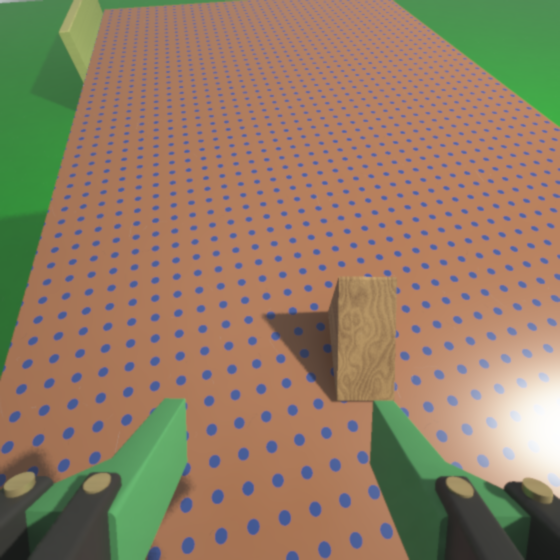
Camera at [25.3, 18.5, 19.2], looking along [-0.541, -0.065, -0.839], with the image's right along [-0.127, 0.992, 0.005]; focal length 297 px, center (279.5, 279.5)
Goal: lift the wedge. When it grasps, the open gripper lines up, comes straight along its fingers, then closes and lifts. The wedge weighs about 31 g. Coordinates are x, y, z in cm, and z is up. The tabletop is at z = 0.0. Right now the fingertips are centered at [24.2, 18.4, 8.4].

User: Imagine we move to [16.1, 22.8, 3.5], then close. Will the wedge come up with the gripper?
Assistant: Yes.

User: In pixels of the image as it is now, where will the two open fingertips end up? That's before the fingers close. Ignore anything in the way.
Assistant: [319, 301] and [419, 302]

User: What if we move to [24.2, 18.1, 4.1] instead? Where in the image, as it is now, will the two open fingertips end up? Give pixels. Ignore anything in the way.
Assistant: [205, 441] and [340, 443]

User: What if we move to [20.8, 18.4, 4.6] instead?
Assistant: [226, 363] and [348, 364]

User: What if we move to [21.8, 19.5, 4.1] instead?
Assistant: [247, 390] and [370, 391]

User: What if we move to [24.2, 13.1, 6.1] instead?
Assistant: [72, 419] and [222, 420]

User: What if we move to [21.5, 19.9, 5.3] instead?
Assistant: [254, 379] and [385, 380]

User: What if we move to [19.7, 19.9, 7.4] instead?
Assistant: [256, 323] and [396, 324]

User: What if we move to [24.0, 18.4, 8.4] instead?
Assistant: [188, 425] and [370, 427]

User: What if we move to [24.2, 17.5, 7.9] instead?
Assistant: [165, 429] and [342, 430]
